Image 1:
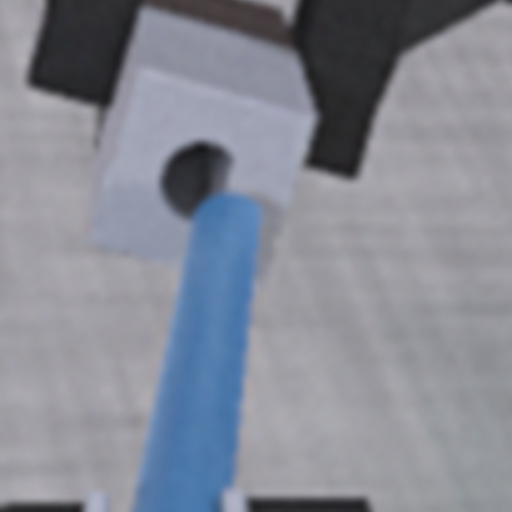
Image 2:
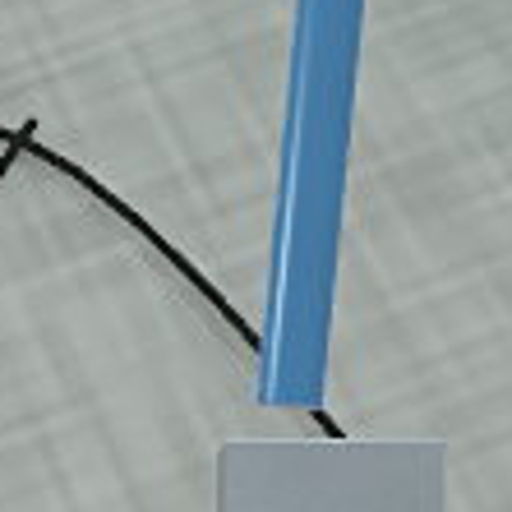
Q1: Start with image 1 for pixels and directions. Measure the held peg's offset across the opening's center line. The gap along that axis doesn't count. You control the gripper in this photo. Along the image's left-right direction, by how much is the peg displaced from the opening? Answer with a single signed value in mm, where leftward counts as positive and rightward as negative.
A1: -2 mm

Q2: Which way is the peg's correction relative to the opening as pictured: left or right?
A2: Left

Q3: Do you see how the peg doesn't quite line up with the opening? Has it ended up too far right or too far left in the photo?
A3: It's ended up too far right.

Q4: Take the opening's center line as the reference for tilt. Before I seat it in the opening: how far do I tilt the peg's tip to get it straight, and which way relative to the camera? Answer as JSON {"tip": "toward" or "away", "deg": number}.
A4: {"tip": "toward", "deg": 3}

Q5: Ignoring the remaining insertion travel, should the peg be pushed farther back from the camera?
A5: No.

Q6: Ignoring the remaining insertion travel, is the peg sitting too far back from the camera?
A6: Yes.

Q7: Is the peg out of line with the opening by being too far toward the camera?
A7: No

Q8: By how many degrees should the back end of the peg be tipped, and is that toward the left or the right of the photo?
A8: 5°, toward the right.

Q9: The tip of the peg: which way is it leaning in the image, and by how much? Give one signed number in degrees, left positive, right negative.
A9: -5°

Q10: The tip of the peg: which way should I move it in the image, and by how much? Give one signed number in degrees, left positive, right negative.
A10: 5°
